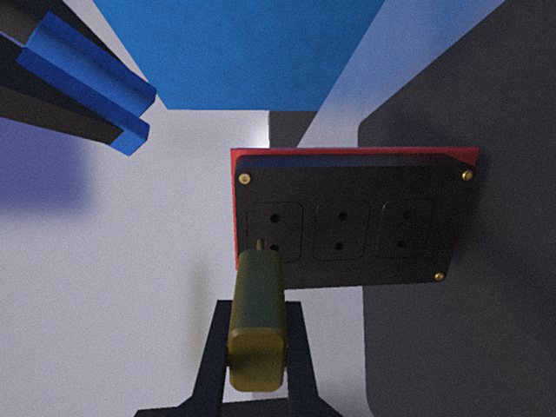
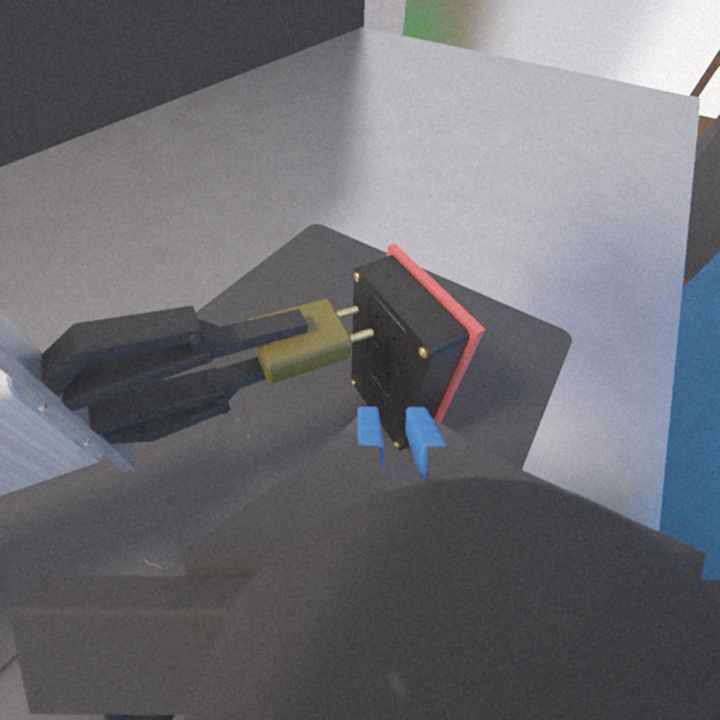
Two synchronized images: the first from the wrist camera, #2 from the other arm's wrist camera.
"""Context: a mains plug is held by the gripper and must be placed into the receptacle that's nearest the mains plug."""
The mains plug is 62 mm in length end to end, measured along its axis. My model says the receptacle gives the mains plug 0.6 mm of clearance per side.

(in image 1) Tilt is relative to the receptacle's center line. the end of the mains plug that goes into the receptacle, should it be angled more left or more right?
left

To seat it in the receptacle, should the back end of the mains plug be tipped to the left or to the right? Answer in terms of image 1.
right

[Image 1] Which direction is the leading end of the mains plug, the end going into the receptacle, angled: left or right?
right

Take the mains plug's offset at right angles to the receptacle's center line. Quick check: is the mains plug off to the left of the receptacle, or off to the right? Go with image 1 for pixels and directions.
It's off to the left.

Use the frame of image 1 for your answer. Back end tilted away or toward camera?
away

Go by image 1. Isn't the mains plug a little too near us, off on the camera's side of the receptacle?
No
